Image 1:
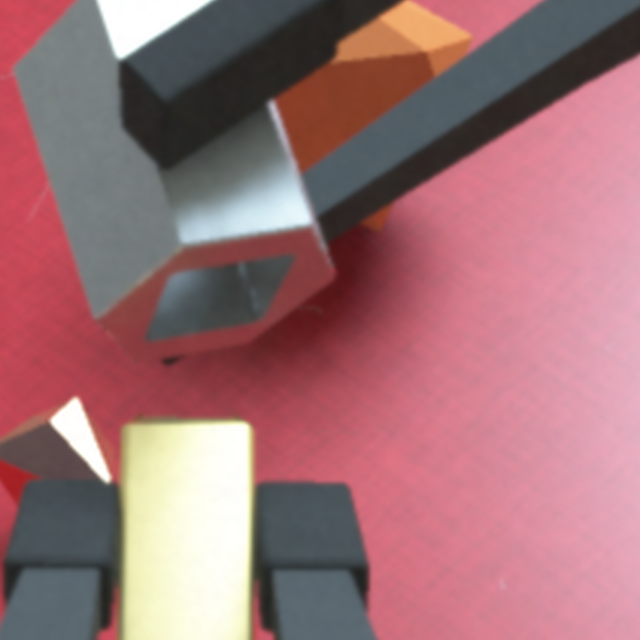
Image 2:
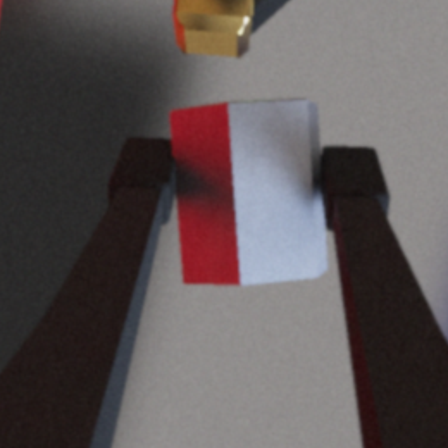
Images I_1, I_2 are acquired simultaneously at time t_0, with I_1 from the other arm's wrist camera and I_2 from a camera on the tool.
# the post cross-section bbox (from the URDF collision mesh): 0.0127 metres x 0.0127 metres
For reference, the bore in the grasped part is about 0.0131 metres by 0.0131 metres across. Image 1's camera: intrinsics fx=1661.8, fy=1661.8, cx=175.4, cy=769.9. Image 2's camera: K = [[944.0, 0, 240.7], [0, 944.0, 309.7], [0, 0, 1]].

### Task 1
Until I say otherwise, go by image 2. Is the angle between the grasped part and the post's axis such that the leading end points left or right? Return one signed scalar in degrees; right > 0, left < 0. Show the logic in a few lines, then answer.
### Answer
Leading end at [245, 106]
20 mm back along its center line: [253, 228]
If it were straight, that would be at [234, 224]
The difference has a component of 20.3 px right
At about 6.12 px/mm, that's 20.3 / 6.12 = 3.3 mm
Its back end leans asin(3.3 / 20) = 9° that way, so its leading end points left
Answer: -9

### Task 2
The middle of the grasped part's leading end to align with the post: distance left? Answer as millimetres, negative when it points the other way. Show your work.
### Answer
Leading end at [245, 106], post at [211, 43]
Gap along the axis ≈ 11.9 mm
Pushed straight on, it lands at [251, 39]
Its miss has a component of 39.6 px right
Scale that way ≈ 5.98 px/mm
Offset = 39.6 / 5.98 = 6.6 mm
Answer: 6.6

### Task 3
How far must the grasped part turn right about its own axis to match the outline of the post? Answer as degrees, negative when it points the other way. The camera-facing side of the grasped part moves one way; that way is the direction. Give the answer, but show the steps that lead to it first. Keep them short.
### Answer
Across its leading end, its midline runs from [180, 112] to [312, 100]
Matched to the post, that would run from [177, 111] to [312, 101]
So it's rolled about 12° left
Answer: 12

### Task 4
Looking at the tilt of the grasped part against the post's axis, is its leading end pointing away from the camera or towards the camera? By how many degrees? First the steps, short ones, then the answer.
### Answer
If it were straight, the grasped part would be seen about 68° from end-on
It's seen about 86° from end-on
Its back end leans 86 - 68 = 18° away from the camera, so its leading end points towards the camera
Answer: 18° towards

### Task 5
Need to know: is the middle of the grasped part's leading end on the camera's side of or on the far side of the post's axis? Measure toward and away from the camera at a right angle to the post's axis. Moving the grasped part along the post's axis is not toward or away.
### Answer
camera's side

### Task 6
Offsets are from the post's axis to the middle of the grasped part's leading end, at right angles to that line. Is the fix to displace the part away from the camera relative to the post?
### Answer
Yes

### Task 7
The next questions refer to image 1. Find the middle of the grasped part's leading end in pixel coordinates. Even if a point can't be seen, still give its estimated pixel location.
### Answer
[218, 299]

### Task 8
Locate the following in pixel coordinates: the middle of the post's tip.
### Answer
[187, 441]

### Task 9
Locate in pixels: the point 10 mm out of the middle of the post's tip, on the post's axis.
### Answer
[188, 355]

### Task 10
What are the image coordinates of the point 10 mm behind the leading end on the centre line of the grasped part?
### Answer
[187, 209]

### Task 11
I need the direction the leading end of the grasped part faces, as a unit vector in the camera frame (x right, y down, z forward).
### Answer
[0.30, 0.94, -0.18]

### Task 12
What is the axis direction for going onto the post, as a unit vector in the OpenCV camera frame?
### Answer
[-0.01, 0.94, -0.34]

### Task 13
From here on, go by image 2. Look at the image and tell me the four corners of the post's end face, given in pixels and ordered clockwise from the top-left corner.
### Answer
[178, 26], [242, 31], [241, 59], [181, 54]

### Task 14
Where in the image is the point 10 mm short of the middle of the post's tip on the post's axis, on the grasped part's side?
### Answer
[205, 99]

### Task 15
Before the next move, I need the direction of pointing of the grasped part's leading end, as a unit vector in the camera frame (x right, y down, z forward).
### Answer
[-0.07, -0.99, -0.14]

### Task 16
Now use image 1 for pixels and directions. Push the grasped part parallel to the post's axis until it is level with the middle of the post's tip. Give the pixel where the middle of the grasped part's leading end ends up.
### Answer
[218, 404]
